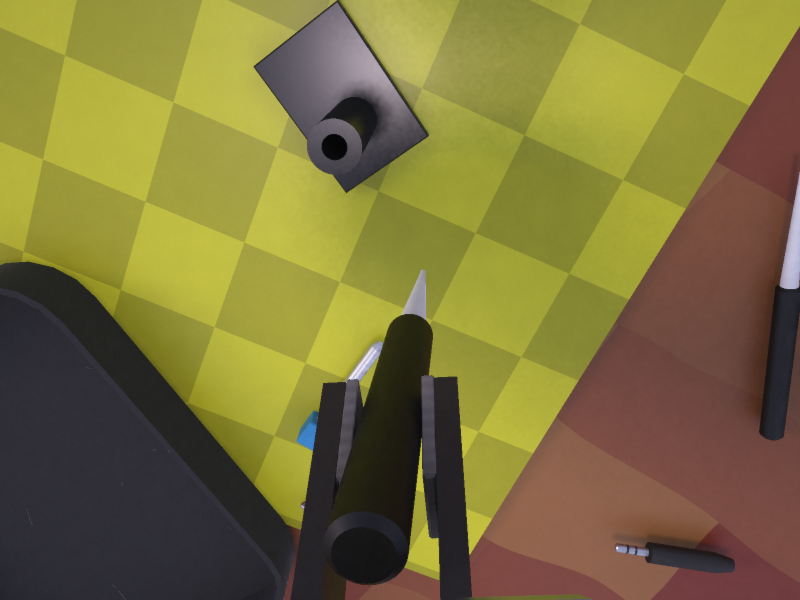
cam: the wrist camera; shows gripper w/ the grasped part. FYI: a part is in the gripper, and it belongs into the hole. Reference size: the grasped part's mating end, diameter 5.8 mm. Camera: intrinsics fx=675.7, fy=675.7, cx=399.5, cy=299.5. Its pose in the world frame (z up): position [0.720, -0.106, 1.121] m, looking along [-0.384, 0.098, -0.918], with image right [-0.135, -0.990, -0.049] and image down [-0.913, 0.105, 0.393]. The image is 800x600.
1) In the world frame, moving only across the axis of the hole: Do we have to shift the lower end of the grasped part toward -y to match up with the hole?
No
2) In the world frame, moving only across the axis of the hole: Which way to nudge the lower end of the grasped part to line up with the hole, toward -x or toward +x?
+x
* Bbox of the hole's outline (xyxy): [321, 133, 347, 160]
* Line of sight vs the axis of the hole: 13.3°
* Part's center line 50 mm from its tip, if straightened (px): (418, 373)
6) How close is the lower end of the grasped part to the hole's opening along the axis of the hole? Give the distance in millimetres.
Hard to tell when looking along the axis: about 5 to 24 mm. A look from the side would help.
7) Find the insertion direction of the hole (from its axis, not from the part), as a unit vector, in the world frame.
[0.00, 0.00, -1.00]
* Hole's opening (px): (334, 147)
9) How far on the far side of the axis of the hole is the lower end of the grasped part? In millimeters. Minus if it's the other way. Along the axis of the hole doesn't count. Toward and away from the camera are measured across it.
18.3
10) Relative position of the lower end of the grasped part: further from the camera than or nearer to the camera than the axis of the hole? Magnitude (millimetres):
Further, 18.3 mm
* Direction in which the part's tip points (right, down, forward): [0.09, -0.29, 0.95]
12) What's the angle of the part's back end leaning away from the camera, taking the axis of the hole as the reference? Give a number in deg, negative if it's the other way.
-5.2
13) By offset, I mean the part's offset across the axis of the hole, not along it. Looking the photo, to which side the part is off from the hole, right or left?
Right
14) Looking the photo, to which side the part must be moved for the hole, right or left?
Left
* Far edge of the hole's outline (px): (331, 159)
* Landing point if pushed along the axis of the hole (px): (424, 245)
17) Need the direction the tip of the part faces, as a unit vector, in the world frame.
[-0.11, -0.02, -0.99]
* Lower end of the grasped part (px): (423, 271)
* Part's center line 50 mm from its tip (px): (407, 345)
